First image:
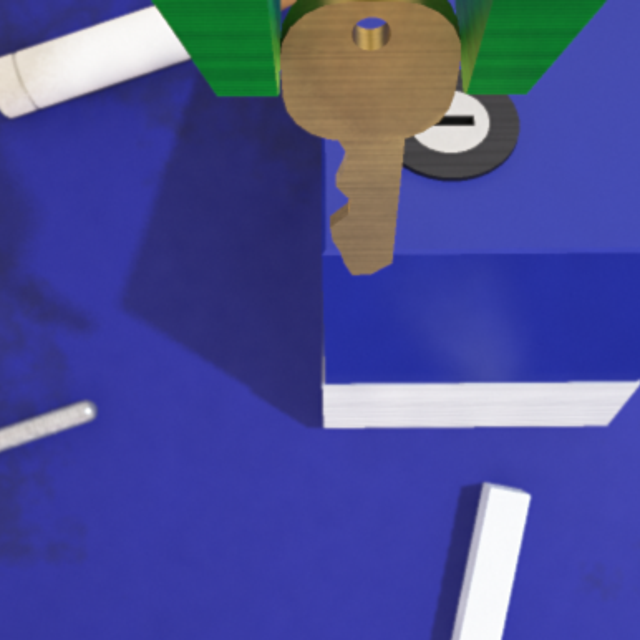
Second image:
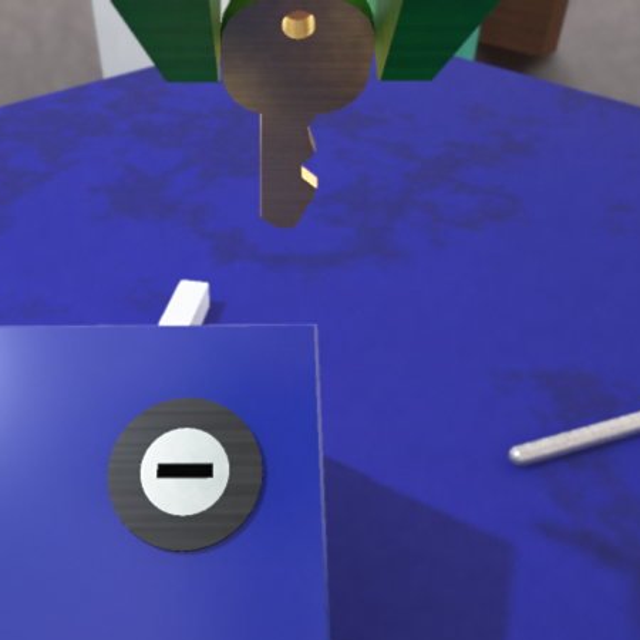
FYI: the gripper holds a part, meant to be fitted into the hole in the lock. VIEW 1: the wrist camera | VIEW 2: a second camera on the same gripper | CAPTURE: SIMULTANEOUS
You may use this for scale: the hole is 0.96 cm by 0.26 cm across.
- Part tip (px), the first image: (360, 269)
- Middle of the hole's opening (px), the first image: (448, 121)
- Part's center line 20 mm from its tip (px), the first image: (364, 180)
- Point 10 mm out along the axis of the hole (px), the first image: (456, 79)
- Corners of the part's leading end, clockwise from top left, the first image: (351, 263), (369, 263), (370, 274), (352, 274)
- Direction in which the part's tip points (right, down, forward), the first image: [0.01, 0.41, 0.91]
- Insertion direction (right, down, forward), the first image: [0.00, 0.41, 0.91]
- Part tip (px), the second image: (286, 223)
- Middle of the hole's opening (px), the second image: (184, 470)
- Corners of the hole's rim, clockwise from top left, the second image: (157, 463), (213, 462), (213, 478), (156, 478)
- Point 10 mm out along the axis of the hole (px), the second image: (178, 455)
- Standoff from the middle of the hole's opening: 13 mm
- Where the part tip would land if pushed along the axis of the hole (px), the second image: (284, 261)
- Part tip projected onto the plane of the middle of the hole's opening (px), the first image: (358, 313)
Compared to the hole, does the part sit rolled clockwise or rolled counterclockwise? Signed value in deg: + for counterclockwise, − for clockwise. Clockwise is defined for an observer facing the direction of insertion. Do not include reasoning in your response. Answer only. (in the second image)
0
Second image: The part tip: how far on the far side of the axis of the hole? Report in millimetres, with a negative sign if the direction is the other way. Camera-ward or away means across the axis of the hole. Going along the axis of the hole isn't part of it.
39
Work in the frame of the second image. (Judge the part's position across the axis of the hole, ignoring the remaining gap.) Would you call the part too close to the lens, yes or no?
No
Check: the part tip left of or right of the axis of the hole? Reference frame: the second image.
Right
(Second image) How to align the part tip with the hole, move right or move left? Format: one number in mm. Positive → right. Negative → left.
-21
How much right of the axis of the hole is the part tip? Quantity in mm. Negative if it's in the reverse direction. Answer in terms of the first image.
-11
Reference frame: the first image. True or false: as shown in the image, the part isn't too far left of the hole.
False
